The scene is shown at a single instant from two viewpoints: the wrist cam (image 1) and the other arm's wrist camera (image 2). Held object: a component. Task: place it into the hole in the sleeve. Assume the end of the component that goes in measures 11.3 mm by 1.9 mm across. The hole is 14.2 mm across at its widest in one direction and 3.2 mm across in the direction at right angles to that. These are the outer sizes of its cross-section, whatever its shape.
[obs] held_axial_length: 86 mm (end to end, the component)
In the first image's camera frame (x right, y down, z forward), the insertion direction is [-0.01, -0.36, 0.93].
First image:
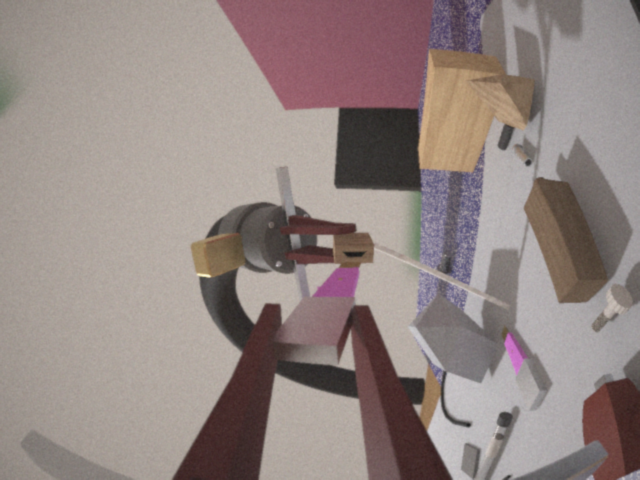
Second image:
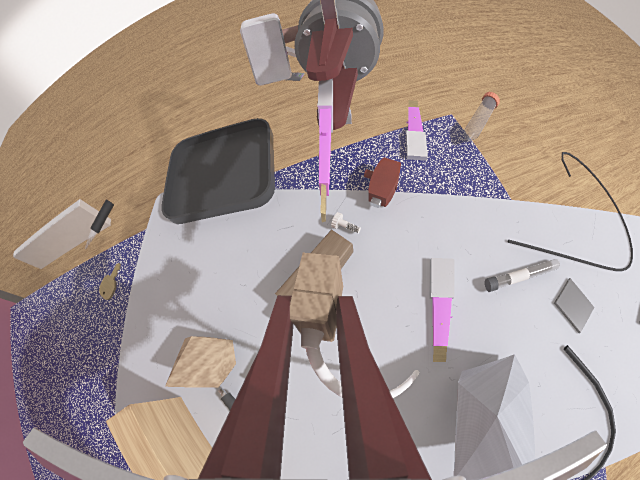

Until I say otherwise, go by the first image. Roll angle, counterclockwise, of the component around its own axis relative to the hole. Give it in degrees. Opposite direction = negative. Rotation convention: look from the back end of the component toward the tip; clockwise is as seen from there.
6
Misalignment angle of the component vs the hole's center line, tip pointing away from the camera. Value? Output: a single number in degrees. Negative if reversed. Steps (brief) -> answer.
Tip at [351, 263]
50 mm back along its center line: [331, 302]
If it were straight, that would be at [364, 316]
The difference has a component of 19.0 px toward the camera
At about 2.04 px/mm, that's 19.0 / 2.04 = 9.3 mm
Its back end leans asin(9.3 / 50) = 11° that way, so its tip points away from the camera
=> 11
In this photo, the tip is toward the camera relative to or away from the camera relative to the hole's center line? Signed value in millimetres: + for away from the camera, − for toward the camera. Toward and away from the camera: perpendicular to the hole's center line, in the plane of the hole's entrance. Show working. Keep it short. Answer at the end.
The first image: tip at [351, 263], hole at [354, 254]
The second image: tip at [323, 217], hole at [324, 270]
Let g be the gap along the axis, d the offset away from the first image's camera, and s the offset to the right in the first image
s ≈ -2.9 mm
In the first image it looks 4.5 mm out along the axis: 0.42 g + 0.91 d + 0.02 s = 4.5
In the second image it looks 21.0 mm out along the axis: 0.9 g - 0.03 d - 0.44 s = 21.0
Solving: g = 21.7 mm, d = -5.0 mm
=> -5.0
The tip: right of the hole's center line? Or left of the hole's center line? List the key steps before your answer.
Tip at [351, 263], hole at [354, 254]
Gap along the axis ≈ 21.9 mm
Pushed straight in, it lands at [348, 248]
Its miss has a component of 4.6 px left
Scale that way ≈ 1.6 px/mm
Offset = 4.6 / 1.6 = 2.9 mm
=> left
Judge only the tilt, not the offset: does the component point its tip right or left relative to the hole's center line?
right
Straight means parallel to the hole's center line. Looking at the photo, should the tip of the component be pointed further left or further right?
It should be pointed further left.
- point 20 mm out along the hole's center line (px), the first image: [358, 268]
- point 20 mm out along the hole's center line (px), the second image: [333, 228]
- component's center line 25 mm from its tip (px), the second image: [324, 165]
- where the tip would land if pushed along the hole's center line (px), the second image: [312, 264]
